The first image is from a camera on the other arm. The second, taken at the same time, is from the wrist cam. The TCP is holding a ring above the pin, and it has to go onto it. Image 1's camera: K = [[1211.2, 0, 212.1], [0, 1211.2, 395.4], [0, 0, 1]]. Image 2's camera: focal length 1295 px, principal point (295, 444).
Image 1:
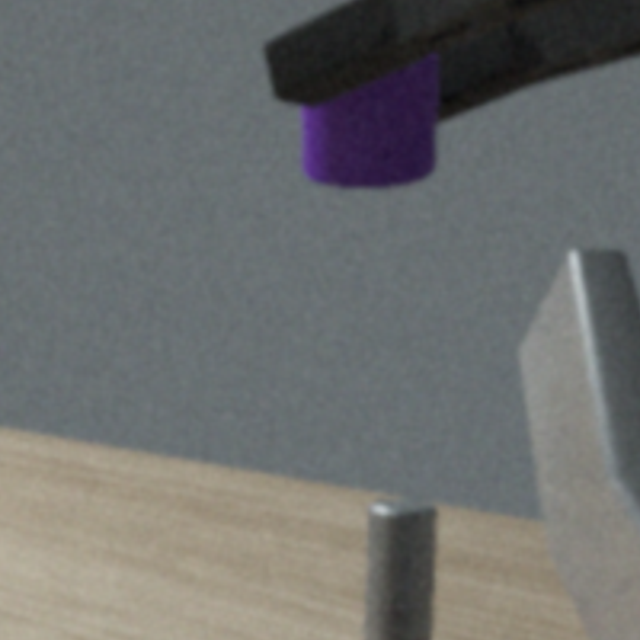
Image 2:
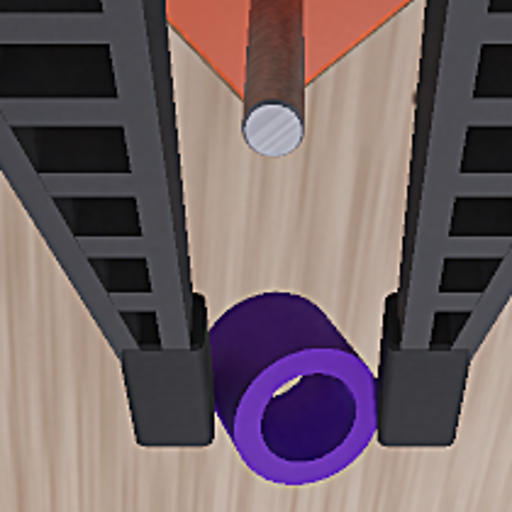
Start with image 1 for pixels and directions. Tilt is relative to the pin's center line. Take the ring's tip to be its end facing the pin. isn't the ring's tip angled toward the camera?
no

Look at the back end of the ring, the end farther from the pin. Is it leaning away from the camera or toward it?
Toward it

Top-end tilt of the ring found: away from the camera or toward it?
The top end is tilted 20.9° toward the camera.

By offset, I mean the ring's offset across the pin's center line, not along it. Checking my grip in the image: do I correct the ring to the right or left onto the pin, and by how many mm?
Right, 6 mm

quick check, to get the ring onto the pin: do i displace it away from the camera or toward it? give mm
toward the camera, 4 mm

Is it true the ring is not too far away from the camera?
No

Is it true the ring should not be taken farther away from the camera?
Yes
